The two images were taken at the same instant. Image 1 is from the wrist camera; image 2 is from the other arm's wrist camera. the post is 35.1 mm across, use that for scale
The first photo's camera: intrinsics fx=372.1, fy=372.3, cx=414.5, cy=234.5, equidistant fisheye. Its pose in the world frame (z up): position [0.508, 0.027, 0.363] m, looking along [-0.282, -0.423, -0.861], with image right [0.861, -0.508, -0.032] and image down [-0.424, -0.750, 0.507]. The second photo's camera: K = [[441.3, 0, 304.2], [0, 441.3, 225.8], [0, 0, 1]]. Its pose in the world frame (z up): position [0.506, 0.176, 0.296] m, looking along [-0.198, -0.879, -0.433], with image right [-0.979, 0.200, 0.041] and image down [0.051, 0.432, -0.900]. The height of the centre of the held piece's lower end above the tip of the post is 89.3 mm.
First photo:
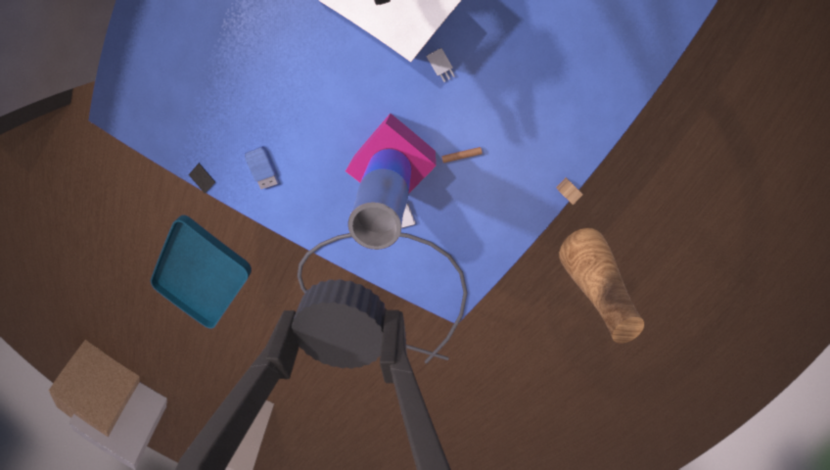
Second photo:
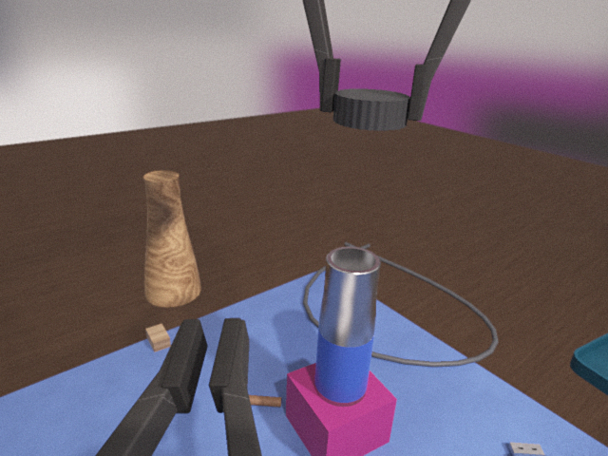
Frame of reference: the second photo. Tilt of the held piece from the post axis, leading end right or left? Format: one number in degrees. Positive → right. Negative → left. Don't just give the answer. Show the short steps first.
Leading end at (369, 121)
10 mm back along its center line: (371, 103)
If it were straight, that would be at (371, 103)
The difference has a component of 0.0 px right
At about 1.89 px/mm, that's 0.0 / 1.89 = 0.0 mm
Its back end leans asin(0.0 / 10) = 0° that way
=> 0
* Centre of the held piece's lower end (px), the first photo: (343, 314)
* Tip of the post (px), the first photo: (374, 227)
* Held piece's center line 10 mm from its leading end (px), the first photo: (339, 330)
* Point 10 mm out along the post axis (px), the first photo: (372, 235)
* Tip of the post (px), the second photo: (353, 259)
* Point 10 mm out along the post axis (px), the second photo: (354, 245)
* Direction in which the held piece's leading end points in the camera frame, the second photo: [-0.04, 0.90, 0.43]
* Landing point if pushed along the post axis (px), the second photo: (354, 264)
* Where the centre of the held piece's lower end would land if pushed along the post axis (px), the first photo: (370, 219)

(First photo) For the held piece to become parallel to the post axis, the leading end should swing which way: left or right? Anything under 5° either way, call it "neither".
neither
